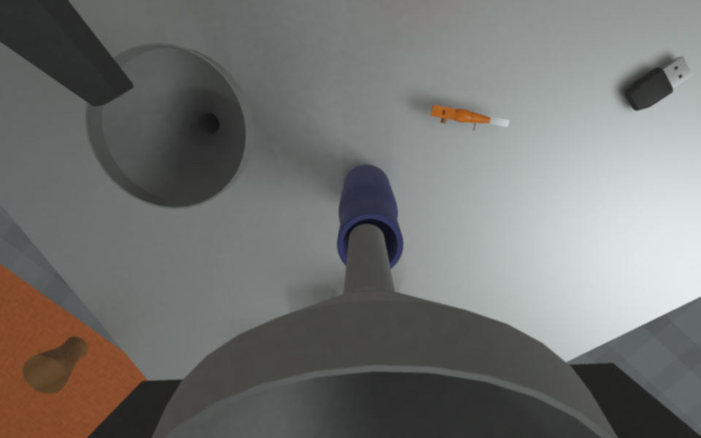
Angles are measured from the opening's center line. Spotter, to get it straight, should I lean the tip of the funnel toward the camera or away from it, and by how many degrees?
Away from the camera, 12°
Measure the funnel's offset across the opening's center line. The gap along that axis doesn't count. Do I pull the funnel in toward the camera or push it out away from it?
Push it out away from the camera, 10.5 mm.
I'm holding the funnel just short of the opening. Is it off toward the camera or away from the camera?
It's off toward the camera.
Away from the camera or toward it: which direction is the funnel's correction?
Away from the camera.
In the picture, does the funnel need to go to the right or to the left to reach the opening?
It needs to go to the right.
